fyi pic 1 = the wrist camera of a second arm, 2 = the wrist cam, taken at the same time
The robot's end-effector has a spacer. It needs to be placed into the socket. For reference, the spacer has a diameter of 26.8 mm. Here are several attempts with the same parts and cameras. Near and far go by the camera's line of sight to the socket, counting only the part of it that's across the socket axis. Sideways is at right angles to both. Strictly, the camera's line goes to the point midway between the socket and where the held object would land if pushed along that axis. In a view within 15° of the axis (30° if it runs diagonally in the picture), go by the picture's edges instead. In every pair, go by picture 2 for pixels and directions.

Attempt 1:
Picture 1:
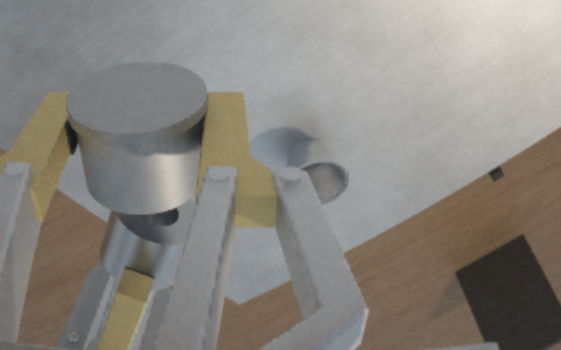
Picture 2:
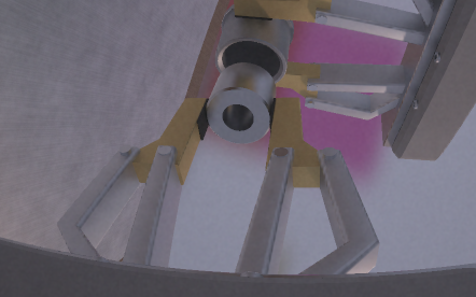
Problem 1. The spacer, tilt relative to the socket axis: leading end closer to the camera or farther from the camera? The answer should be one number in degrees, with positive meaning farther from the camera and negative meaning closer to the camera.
20.1
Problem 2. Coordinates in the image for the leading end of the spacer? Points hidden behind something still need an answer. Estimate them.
[246, 90]
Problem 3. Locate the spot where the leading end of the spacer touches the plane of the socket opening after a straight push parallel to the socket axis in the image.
[250, 68]

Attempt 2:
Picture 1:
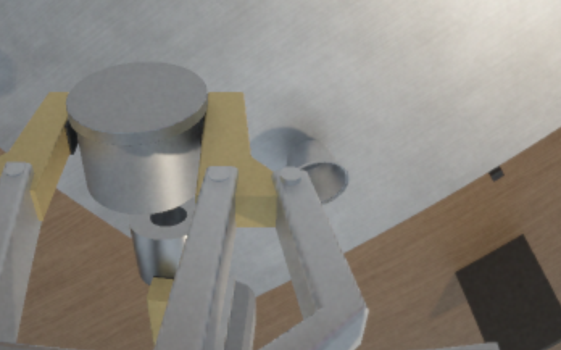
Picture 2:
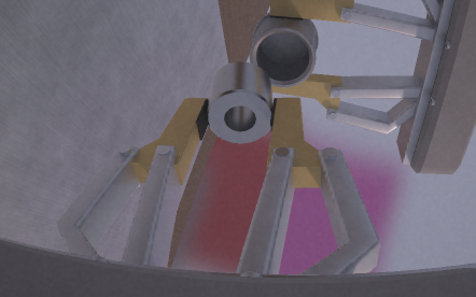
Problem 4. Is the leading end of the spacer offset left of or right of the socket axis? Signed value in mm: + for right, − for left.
-15
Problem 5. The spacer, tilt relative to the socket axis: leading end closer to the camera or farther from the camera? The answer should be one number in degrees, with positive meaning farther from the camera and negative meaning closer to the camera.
-1.5
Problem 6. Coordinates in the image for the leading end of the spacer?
[241, 88]
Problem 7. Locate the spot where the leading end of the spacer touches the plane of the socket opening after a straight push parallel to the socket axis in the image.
[250, 60]

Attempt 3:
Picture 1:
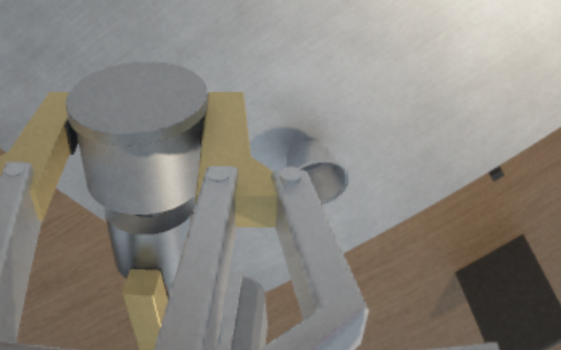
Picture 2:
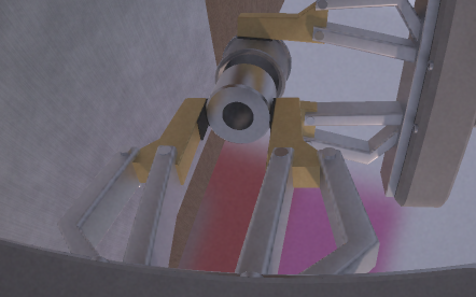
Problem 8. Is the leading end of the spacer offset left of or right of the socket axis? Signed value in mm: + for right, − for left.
0
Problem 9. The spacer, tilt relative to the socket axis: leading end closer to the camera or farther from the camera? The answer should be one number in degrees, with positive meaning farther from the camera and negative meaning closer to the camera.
0.1
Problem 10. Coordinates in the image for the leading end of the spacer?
[246, 91]
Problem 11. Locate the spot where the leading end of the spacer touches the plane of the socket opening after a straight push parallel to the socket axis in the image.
[249, 82]

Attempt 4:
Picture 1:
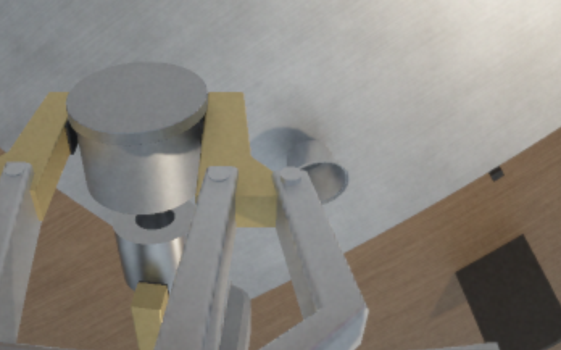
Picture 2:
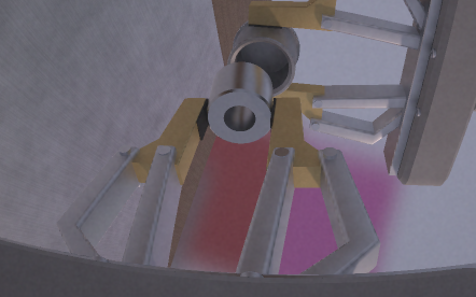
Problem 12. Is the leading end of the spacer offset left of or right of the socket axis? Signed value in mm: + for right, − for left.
-6
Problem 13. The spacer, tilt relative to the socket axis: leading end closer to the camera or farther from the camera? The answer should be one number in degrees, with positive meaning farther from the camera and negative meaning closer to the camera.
-1.0
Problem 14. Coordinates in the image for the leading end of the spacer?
[242, 88]
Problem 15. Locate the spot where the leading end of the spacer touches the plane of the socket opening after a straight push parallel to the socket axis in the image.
[249, 67]

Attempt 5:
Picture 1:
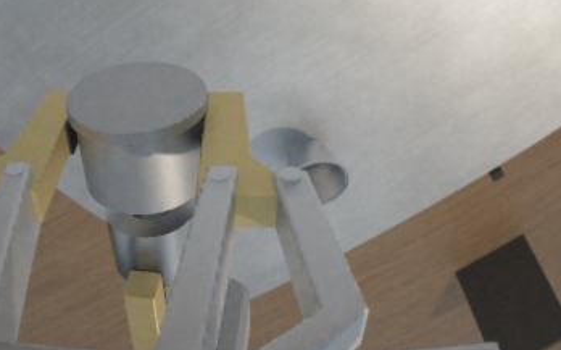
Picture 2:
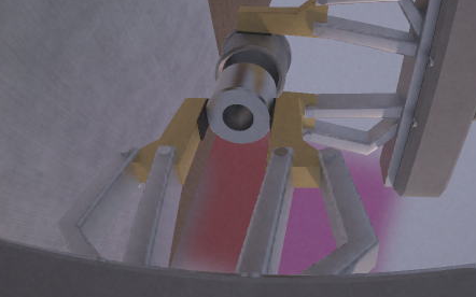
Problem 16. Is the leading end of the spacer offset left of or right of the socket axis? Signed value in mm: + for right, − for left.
0
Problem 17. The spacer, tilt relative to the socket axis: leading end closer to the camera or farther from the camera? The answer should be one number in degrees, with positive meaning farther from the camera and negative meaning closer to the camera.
0.0
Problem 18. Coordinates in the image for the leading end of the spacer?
[246, 90]
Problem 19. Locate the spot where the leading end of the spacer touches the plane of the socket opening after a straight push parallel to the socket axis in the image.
[249, 78]

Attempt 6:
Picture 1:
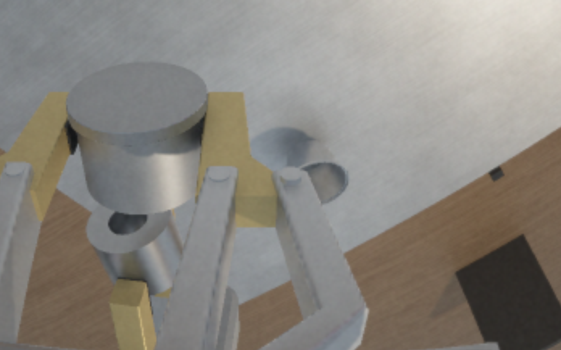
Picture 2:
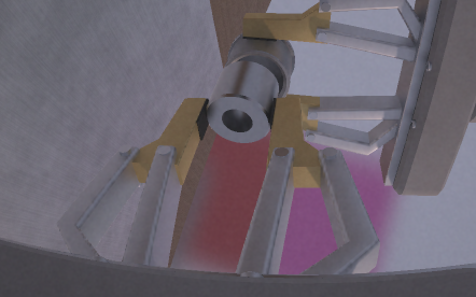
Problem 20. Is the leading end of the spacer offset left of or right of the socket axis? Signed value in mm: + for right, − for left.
-3
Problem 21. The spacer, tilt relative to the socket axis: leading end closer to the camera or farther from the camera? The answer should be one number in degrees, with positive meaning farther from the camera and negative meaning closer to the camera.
-10.5
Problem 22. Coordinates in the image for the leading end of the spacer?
[248, 86]
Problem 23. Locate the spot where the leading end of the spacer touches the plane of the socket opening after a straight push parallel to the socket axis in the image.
[253, 68]
